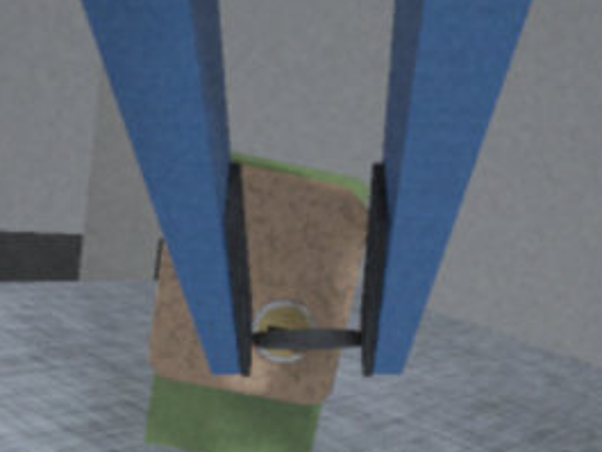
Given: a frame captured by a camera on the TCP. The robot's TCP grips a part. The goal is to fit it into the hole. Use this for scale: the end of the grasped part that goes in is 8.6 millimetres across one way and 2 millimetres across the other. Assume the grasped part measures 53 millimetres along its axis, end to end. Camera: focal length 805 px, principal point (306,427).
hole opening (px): (283,332)
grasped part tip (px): (298,350)
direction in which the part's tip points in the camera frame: [-0.05, -0.04, 1.00]
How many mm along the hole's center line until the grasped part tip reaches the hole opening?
Can't tell exactly from nearly end-on: roughly 0 to 19 mm. A side view would settle it.
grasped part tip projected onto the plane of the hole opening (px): (298,343)
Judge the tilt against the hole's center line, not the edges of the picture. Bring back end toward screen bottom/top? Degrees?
Toward screen bottom, 18°
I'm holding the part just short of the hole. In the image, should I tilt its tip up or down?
Up
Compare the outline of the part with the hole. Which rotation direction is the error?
Counterclockwise
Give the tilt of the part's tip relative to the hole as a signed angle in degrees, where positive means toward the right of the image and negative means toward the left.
-2°
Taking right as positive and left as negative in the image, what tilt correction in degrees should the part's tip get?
2°
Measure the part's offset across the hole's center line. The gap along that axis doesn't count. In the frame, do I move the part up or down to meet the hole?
up
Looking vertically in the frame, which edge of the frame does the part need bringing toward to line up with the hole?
The top edge
